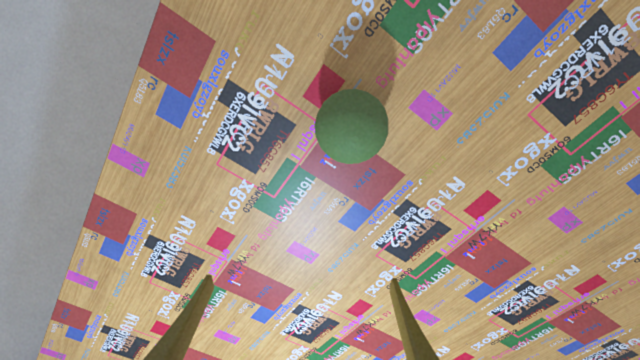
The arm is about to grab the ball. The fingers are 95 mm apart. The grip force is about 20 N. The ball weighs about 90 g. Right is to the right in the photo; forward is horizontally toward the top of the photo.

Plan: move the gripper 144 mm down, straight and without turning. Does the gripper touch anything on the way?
No.

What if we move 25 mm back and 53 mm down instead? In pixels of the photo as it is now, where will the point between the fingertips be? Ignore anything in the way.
[307, 249]

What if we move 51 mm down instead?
[306, 223]
